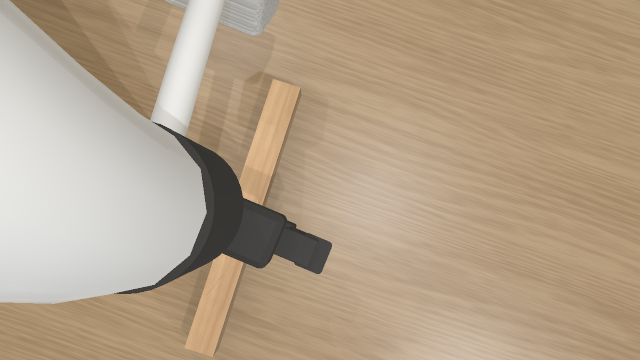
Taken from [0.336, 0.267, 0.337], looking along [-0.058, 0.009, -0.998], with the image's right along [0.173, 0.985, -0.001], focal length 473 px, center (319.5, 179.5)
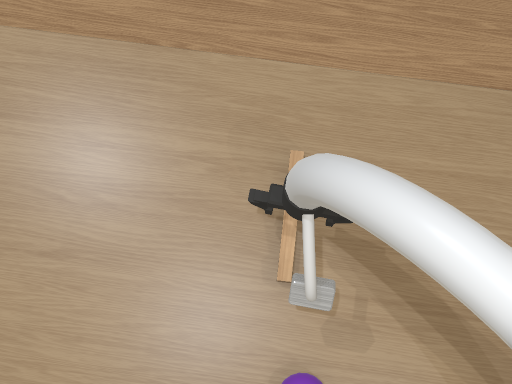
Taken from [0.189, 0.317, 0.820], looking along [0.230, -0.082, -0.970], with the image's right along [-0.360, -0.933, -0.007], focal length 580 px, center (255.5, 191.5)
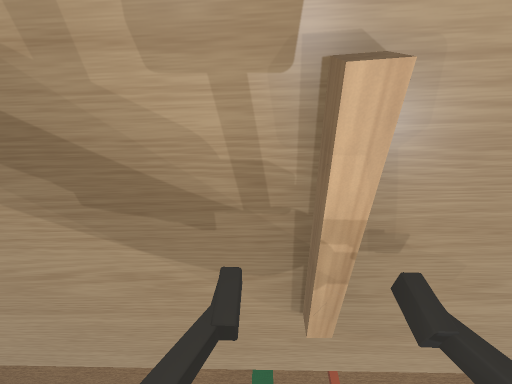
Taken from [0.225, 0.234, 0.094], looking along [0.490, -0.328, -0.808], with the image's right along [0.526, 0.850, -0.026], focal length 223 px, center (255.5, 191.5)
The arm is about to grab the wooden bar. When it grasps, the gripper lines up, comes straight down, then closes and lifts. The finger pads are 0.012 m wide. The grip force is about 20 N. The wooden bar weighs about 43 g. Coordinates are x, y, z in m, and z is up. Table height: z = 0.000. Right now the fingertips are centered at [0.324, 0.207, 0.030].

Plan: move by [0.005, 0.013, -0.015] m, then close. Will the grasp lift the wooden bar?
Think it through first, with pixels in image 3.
Open fingertips: [268, 249] and [408, 253]
Their height above the table: 0.015 m
Way in: clear.
The fingers overlap it by 0.004 m from their tips.
Width at the pads: 0.020 m
Once gripped, the pads press on it head-on.
Weight: about 43 g
Center of mass: [331, 248], 0.005 m horizontally from the middle of where it's gripped
The pads can hold that.
Answer: Yes.

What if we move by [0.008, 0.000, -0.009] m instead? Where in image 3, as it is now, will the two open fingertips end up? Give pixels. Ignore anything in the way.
[251, 268] and [390, 272]

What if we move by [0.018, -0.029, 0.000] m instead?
[216, 306] and [347, 310]
